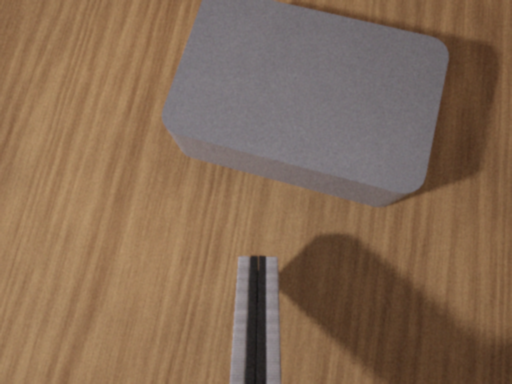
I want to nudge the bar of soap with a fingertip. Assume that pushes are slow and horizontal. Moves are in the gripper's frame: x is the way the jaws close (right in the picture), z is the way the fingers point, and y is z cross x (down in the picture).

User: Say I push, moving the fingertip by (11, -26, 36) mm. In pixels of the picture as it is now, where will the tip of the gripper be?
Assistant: (291, 136)

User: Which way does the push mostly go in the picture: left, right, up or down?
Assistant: up

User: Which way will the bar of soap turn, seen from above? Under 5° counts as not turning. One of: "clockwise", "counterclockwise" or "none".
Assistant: none
